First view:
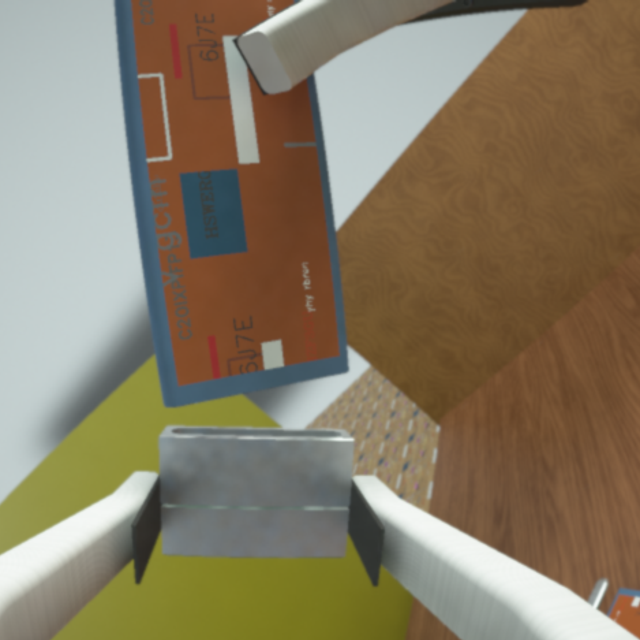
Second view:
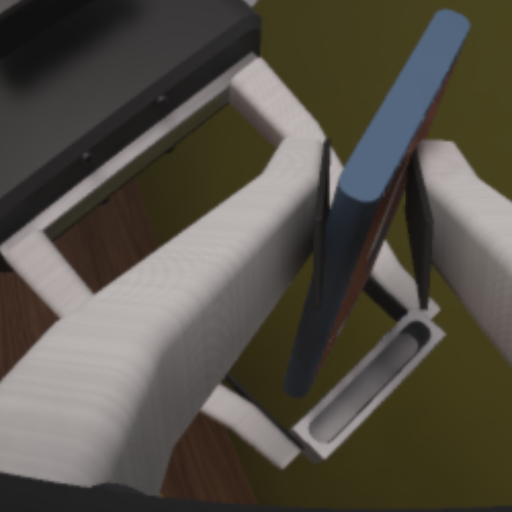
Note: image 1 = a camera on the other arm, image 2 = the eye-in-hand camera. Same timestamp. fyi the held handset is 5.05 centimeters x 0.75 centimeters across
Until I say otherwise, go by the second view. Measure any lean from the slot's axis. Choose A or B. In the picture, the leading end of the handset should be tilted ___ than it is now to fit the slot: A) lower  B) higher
B
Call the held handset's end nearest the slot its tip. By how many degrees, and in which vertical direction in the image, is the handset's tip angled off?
10° down
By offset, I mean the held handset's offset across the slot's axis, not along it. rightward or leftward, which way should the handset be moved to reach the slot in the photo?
rightward
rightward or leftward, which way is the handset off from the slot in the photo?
leftward
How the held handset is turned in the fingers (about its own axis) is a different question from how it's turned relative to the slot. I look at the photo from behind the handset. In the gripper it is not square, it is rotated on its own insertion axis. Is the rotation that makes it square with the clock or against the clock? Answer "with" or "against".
against
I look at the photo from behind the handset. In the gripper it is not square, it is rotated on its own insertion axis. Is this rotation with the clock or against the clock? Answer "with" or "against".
with
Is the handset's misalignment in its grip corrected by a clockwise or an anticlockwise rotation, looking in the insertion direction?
Anticlockwise
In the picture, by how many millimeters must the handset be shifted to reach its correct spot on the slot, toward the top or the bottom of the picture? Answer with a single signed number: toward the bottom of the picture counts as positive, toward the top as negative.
+14 mm
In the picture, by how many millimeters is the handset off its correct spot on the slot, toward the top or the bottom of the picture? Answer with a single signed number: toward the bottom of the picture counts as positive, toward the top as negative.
-14 mm
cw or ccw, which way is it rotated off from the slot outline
ccw
